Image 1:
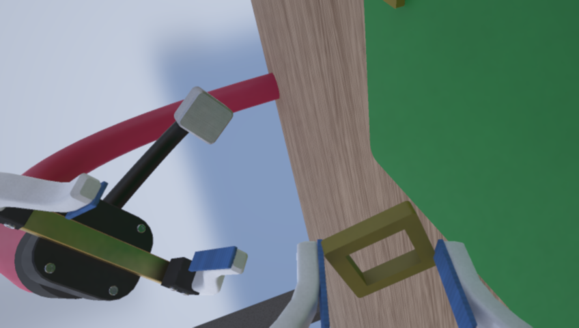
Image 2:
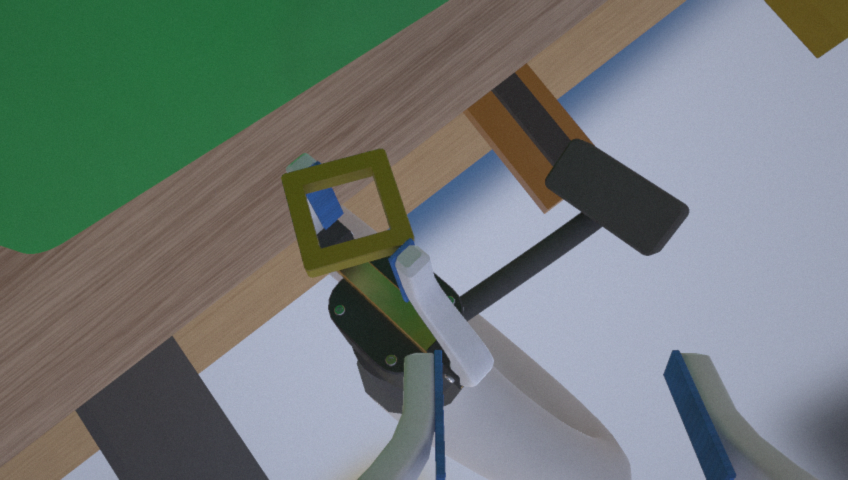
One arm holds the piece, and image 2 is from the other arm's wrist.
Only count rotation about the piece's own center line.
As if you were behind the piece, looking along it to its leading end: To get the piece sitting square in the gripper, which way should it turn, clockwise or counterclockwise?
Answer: Clockwise
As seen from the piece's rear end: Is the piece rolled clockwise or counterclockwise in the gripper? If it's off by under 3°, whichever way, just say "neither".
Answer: Counterclockwise
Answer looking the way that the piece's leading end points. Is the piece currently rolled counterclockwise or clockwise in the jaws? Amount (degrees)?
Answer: Counterclockwise, 28°
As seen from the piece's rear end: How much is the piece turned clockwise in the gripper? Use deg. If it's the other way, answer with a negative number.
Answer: -28
